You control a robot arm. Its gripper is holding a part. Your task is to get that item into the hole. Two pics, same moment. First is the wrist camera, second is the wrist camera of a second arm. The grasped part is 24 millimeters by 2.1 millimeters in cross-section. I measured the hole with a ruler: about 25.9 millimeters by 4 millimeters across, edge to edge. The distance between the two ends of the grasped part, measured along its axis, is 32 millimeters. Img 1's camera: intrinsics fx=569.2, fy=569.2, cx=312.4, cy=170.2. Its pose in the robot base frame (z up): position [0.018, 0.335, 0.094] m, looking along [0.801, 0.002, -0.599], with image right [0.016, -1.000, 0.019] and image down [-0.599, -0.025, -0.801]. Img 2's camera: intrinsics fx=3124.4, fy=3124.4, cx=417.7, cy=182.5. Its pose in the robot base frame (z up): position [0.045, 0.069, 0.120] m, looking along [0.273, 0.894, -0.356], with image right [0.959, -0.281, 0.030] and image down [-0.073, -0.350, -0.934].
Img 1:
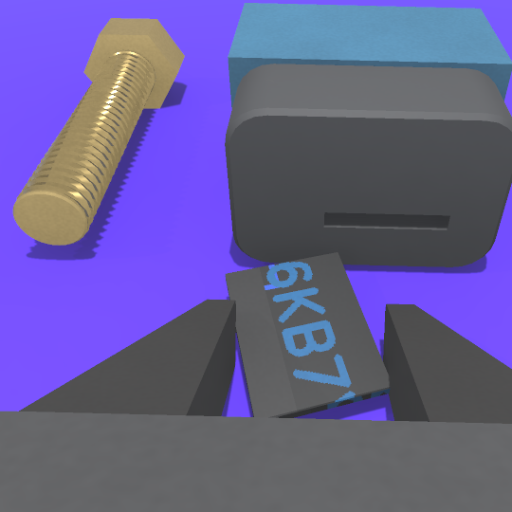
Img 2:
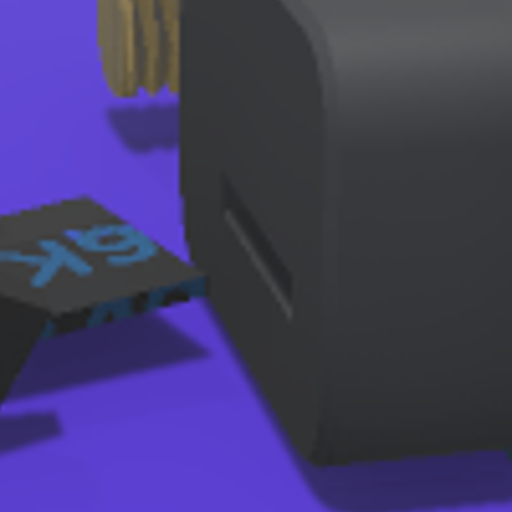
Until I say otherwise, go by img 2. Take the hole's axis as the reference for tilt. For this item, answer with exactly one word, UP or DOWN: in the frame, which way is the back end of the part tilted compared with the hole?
DOWN
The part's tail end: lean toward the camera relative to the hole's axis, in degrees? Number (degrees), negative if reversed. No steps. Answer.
14
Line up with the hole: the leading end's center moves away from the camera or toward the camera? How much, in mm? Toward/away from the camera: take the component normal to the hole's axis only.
22.9 mm toward
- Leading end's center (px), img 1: [282, 265]
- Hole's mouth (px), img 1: [386, 221]
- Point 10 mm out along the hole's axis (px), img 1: [391, 255]
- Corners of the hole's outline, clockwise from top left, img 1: [324, 212], [450, 215], [447, 230], [323, 227]
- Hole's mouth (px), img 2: [255, 242]
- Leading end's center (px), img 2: [146, 243]
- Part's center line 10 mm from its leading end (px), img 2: [52, 267]
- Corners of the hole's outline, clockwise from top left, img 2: [222, 171], [291, 276], [290, 319], [222, 211]
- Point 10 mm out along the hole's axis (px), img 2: [145, 251]
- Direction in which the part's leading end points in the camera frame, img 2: [0.84, -0.22, 0.50]
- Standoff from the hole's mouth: 5.4 mm
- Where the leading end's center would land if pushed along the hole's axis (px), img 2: [202, 239]
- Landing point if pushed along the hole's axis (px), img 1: [283, 247]
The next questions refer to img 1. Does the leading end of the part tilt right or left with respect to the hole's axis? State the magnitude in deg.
16 degrees left
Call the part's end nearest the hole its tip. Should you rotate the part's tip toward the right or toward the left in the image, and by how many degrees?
Toward the right, 16°
